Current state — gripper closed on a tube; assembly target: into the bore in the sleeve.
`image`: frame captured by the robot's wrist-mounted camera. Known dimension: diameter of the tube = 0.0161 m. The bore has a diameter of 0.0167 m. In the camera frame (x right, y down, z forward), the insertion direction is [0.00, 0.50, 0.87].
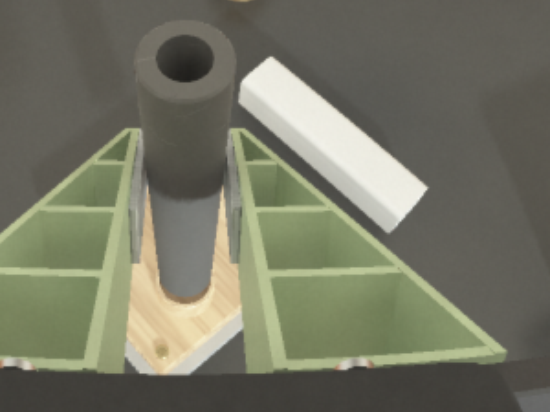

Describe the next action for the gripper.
Move the tube 1 mm further from the camera. Then slide it straight in.
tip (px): (185, 271)
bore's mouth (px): (185, 279)
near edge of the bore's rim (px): (185, 304)
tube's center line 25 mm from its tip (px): (185, 244)
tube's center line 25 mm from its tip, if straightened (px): (185, 244)
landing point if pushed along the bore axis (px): (185, 283)
